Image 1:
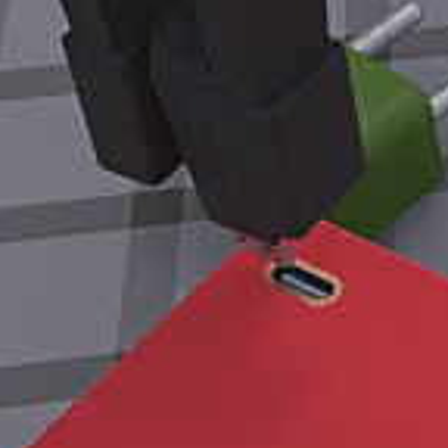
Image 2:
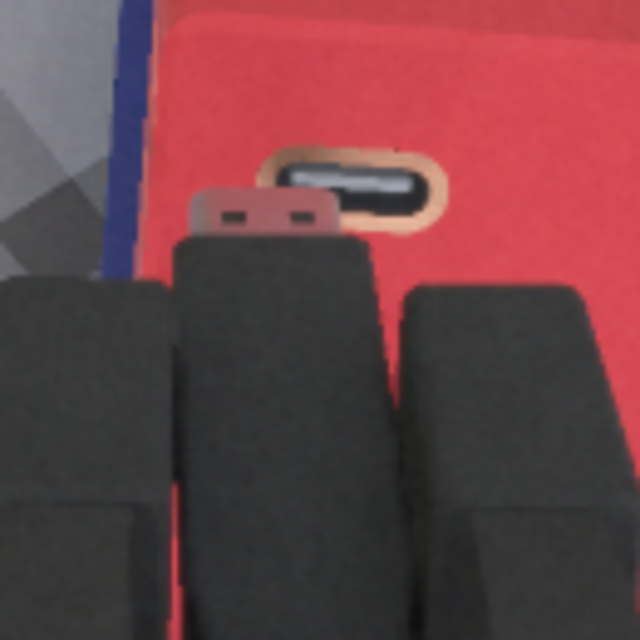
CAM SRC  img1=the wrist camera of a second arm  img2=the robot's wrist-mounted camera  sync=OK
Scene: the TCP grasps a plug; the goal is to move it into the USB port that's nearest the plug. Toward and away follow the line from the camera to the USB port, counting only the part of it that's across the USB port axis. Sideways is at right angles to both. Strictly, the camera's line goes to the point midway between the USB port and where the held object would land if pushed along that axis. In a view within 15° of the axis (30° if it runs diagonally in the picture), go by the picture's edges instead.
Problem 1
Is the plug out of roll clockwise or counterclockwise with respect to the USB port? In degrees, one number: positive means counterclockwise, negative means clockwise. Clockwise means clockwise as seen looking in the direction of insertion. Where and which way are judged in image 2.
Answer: 4
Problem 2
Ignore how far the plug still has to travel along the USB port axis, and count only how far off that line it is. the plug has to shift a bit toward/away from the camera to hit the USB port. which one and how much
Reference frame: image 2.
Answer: away, 1.0 mm
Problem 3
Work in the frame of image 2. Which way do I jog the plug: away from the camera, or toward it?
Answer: away
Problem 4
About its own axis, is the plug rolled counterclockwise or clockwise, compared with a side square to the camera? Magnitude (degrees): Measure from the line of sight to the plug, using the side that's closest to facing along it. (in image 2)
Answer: Clockwise, 6°
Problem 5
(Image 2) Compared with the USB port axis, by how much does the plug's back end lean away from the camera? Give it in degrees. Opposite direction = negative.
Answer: 5
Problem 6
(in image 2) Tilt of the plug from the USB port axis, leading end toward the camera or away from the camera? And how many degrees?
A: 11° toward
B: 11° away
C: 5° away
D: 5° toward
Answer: D
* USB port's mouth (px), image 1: [302, 281]
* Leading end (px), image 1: [267, 251]
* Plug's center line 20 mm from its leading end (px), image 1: [230, 151]
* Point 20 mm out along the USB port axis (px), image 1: [274, 172]
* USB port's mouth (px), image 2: [352, 189]
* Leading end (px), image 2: [264, 204]
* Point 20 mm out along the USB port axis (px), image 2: [376, 375]
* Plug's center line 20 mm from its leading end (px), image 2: [283, 425]
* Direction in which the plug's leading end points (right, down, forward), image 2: [-0.03, -0.58, 0.82]
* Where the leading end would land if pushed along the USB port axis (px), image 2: [262, 182]
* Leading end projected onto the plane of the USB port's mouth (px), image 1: [271, 266]
